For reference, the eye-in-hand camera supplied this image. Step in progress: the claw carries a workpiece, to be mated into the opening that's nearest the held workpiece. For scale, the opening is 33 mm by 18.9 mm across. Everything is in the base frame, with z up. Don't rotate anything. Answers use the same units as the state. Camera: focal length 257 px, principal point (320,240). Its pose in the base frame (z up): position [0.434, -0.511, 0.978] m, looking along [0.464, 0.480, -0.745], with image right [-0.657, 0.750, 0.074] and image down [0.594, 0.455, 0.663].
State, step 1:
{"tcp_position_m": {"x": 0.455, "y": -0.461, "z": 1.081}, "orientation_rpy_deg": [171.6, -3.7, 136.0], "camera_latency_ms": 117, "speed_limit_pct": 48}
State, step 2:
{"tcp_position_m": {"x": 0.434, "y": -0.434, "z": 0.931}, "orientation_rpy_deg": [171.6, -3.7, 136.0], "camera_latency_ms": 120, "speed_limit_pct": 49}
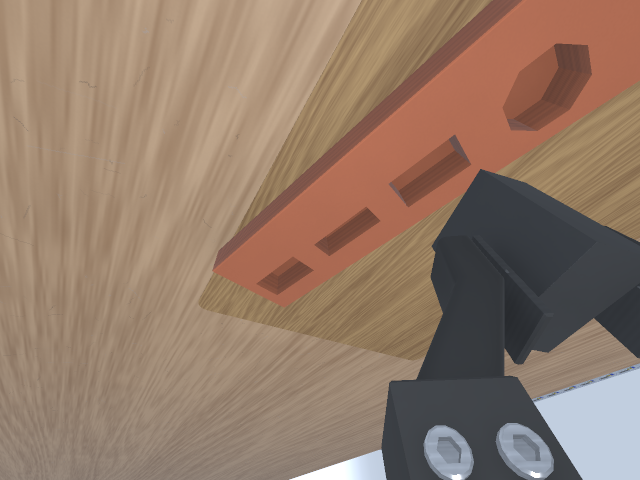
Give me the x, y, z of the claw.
{"x": 0.434, "y": -0.434, "z": 0.931}
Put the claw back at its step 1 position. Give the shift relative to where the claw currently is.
{"x": 0.021, "y": -0.027, "z": 0.150}
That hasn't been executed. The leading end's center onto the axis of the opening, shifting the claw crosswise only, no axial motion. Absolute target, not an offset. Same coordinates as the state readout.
{"x": 0.437, "y": -0.433, "z": 0.931}
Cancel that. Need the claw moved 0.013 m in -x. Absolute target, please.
{"x": 0.421, "y": -0.434, "z": 0.931}
